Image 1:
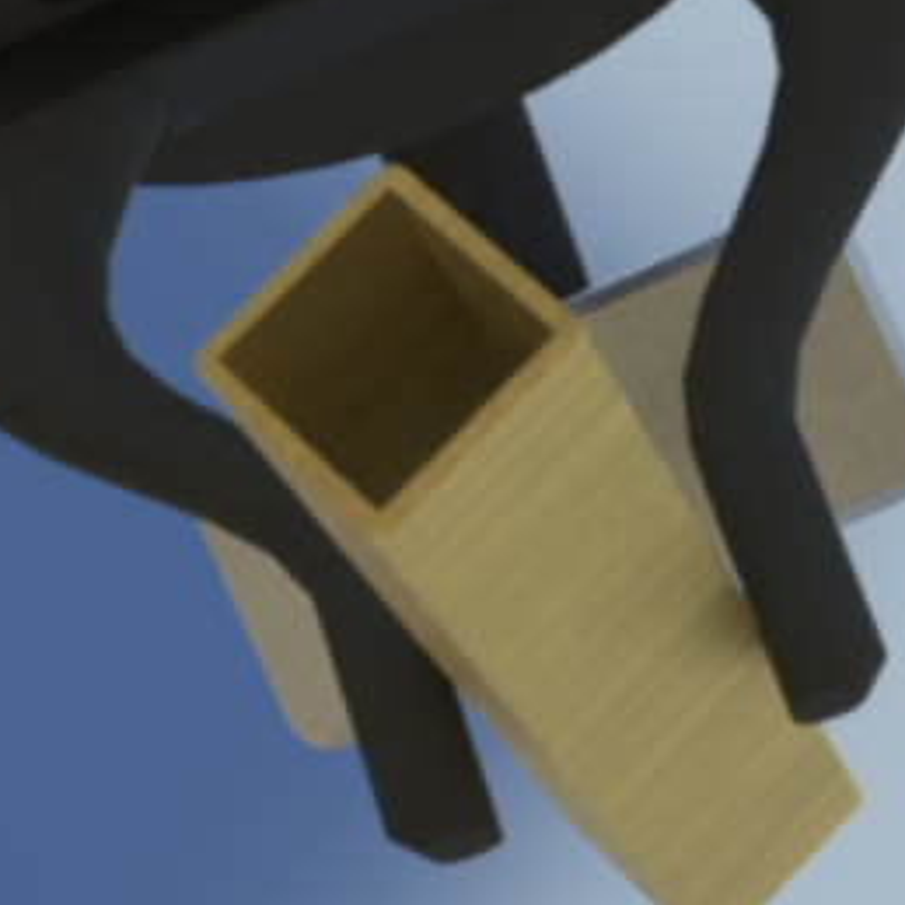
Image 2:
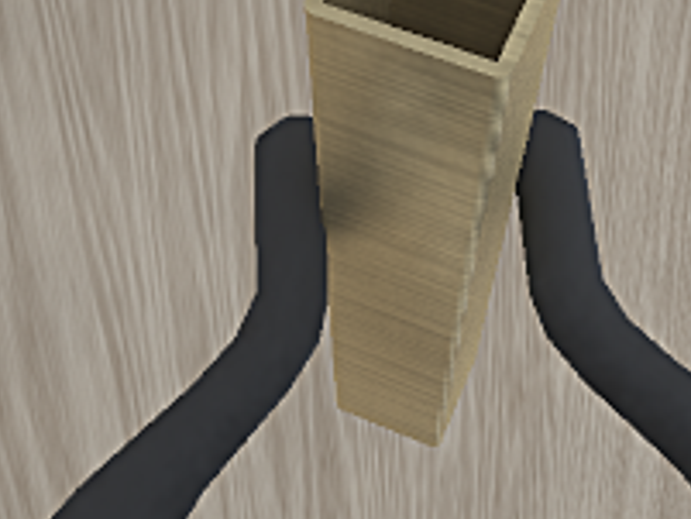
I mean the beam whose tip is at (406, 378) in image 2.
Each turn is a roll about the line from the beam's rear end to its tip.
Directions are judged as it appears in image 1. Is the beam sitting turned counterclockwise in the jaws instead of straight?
Yes

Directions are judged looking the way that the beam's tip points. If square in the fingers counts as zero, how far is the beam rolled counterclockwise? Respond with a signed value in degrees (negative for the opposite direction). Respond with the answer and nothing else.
-26

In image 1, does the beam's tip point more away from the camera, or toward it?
Toward

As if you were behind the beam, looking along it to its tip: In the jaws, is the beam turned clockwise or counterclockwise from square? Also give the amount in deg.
Clockwise, 26°

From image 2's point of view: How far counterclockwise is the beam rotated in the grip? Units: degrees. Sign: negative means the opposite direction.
-26
